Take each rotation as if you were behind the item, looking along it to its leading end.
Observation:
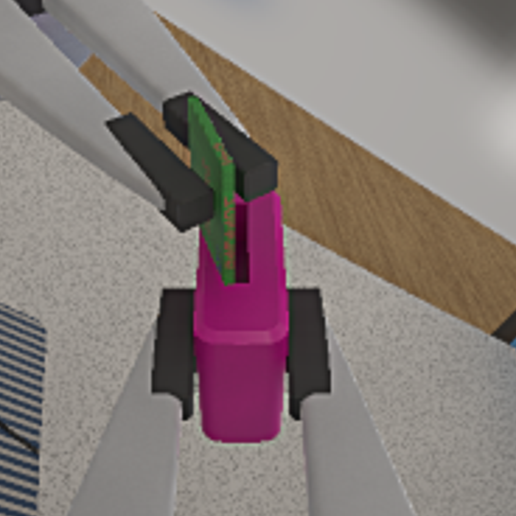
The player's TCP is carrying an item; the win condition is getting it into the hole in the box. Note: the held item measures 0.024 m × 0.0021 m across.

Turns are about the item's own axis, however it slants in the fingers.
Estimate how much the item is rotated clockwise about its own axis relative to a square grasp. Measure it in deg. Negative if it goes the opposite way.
17

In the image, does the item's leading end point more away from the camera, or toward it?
away

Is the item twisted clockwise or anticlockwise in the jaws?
clockwise
